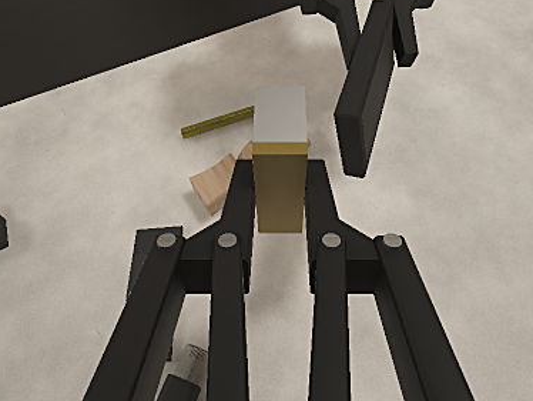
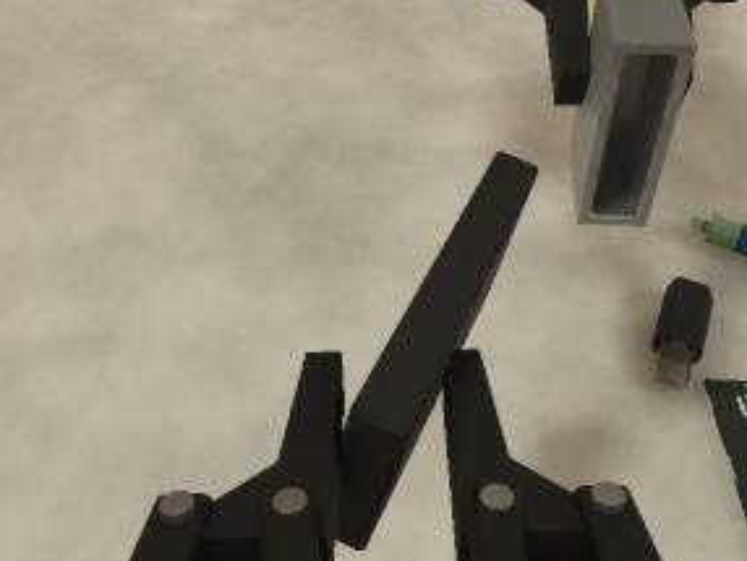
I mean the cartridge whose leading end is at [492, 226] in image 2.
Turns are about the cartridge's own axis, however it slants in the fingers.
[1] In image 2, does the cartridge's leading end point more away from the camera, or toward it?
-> Away

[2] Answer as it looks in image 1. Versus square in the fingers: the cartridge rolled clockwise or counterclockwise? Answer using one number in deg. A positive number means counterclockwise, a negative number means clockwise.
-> 11.9
